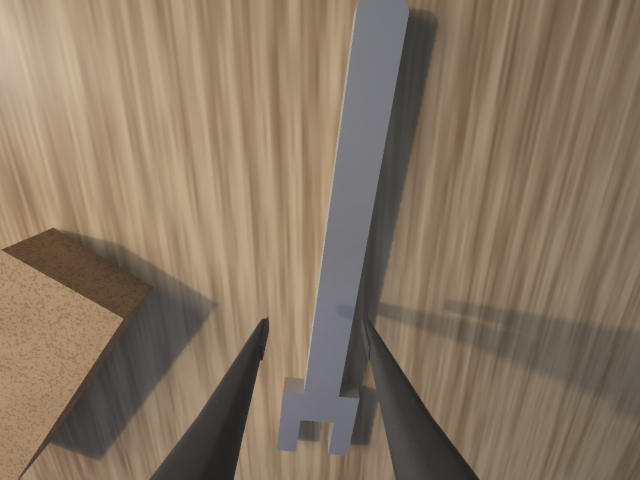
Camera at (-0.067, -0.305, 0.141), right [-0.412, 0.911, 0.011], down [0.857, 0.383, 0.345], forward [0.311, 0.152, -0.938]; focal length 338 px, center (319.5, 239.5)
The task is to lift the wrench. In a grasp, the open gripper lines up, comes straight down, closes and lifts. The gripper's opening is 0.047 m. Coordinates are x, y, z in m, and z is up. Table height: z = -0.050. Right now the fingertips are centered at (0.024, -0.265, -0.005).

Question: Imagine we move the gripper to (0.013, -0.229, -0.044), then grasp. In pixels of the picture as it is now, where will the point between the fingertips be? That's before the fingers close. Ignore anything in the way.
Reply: (374, 294)

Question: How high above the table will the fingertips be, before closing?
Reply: 0.006 m

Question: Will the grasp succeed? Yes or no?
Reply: No
